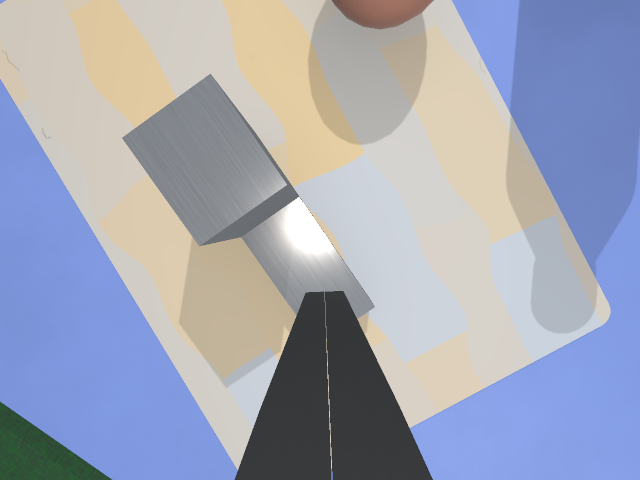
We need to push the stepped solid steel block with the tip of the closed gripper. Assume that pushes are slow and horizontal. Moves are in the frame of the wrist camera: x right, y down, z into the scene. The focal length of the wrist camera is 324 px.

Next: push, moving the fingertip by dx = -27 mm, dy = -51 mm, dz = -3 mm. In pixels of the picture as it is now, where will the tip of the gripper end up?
(250, 163)

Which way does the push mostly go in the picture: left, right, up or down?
up

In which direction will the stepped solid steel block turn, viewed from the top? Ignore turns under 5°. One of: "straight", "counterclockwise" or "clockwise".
counterclockwise

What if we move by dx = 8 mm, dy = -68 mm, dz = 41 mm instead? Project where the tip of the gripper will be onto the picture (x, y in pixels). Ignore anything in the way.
(339, 150)

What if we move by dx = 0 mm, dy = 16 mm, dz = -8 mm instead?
(325, 349)

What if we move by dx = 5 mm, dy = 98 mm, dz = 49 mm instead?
(332, 467)

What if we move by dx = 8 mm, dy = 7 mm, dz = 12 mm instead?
(345, 310)

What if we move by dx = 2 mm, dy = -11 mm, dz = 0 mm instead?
(330, 269)

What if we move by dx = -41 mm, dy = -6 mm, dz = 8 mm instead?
(222, 280)

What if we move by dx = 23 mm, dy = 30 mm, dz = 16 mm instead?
(377, 361)

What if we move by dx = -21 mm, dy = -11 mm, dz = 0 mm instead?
(268, 269)
